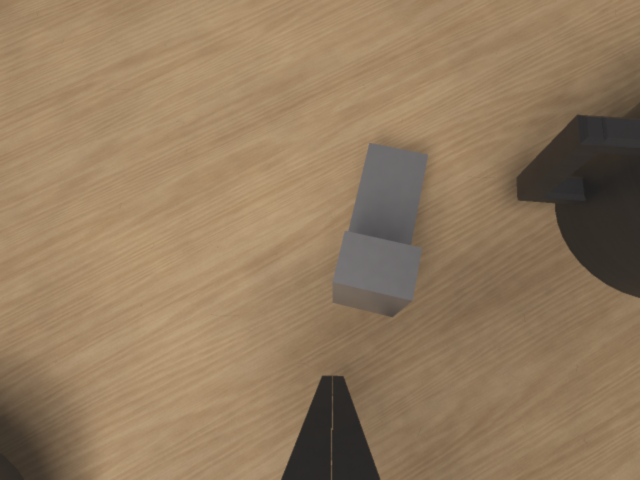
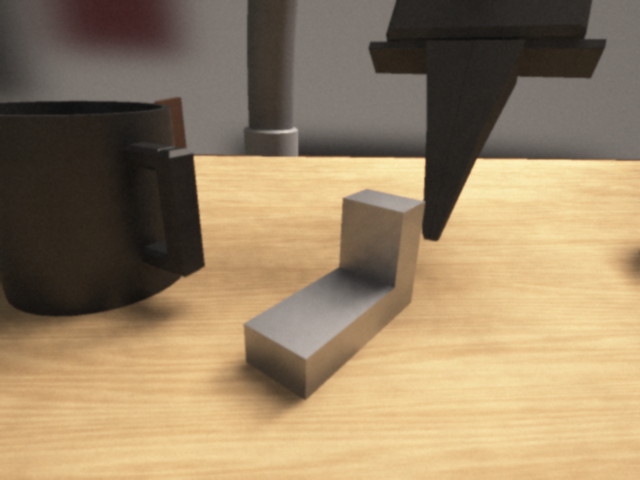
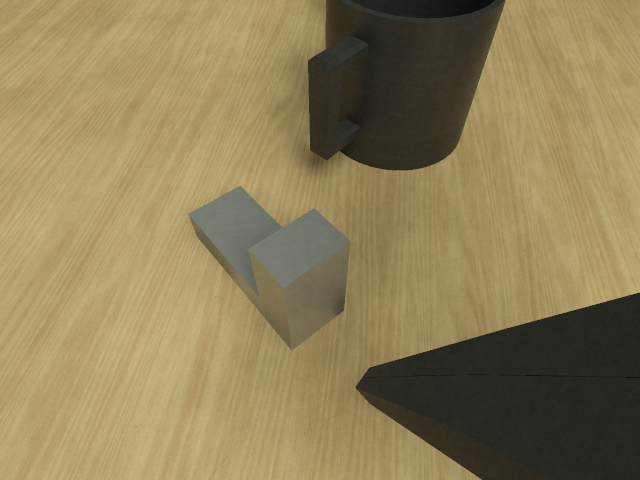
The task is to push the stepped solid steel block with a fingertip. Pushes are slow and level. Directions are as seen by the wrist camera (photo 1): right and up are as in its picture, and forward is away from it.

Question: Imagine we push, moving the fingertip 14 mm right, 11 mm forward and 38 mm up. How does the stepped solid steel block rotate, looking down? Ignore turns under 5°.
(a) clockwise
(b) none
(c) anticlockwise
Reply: b

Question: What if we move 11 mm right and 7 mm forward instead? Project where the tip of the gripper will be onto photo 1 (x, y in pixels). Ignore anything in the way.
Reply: (356, 375)
